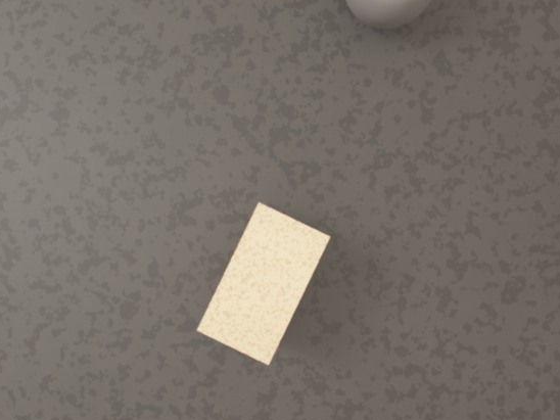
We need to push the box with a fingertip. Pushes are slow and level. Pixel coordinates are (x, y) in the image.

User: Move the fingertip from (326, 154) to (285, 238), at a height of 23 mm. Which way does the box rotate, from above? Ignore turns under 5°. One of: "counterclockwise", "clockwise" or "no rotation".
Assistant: no rotation
